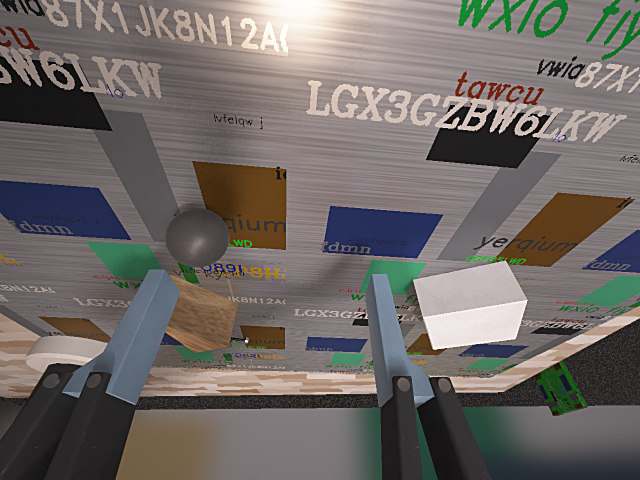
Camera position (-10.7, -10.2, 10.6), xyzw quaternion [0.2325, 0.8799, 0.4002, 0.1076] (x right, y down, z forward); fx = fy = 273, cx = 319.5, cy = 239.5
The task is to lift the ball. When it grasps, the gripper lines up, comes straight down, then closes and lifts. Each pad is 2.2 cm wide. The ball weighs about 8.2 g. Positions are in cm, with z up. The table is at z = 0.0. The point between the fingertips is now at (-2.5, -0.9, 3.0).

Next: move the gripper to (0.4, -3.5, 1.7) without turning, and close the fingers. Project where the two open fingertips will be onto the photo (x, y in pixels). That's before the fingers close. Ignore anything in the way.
(102, 251) and (295, 255)

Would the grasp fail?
No

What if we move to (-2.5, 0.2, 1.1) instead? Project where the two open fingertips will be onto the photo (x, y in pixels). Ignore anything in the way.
(200, 261) and (371, 265)
